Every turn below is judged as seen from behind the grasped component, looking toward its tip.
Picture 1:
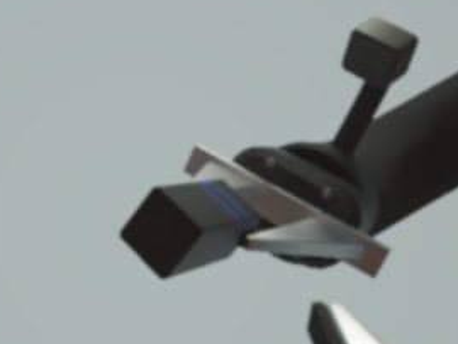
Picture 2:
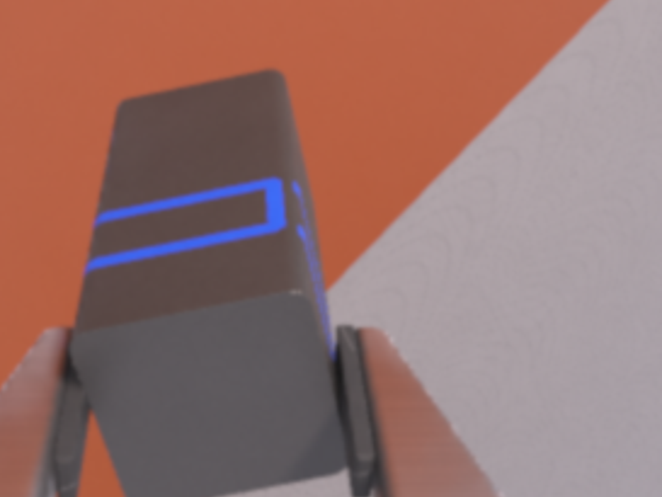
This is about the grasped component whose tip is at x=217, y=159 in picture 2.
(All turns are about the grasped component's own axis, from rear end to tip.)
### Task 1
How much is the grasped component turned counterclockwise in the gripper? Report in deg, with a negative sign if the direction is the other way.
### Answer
+14
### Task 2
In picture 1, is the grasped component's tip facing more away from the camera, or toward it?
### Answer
toward
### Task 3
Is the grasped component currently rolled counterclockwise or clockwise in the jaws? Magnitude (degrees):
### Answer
14° counterclockwise
